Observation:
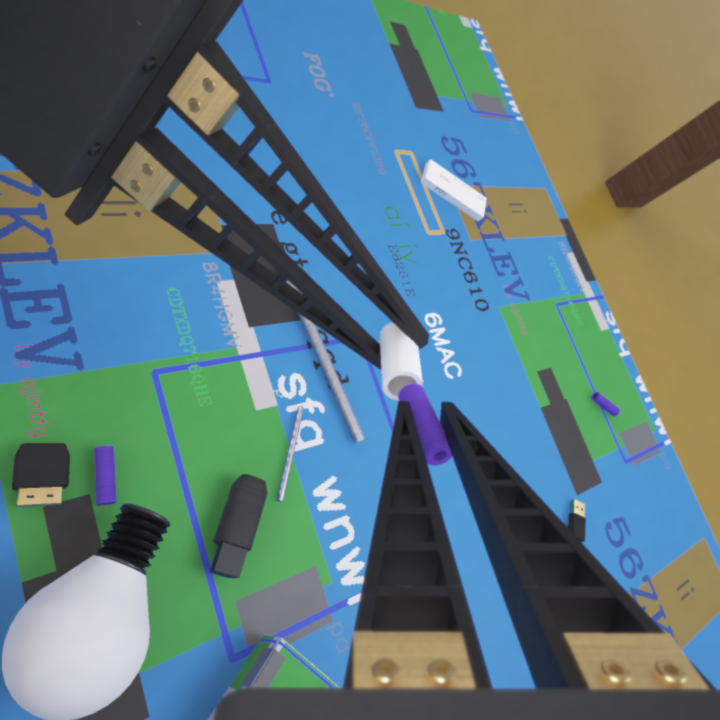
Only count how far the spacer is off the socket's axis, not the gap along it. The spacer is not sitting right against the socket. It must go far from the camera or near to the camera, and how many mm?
Near to the camera, by 2.3 mm.

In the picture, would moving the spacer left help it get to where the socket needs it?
Yes

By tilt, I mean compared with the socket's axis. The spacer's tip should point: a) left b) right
b

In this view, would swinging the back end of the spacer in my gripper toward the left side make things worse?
No

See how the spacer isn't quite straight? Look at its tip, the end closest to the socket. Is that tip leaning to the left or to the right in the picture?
Left
